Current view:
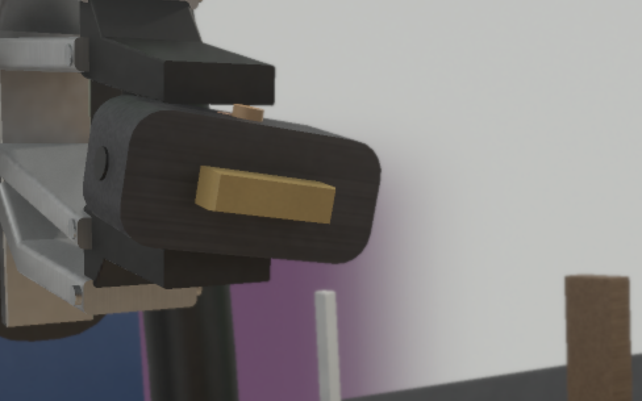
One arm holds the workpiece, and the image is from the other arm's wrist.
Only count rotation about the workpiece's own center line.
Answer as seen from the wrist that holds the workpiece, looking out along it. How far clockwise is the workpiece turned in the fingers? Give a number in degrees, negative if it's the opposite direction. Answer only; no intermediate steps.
-8
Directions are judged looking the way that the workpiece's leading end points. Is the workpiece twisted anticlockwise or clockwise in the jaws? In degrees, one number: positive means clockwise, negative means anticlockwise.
-8
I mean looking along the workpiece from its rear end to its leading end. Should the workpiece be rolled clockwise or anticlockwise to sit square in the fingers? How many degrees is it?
clockwise, 8°
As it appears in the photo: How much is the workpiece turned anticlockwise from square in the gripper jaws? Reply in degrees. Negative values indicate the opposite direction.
-8
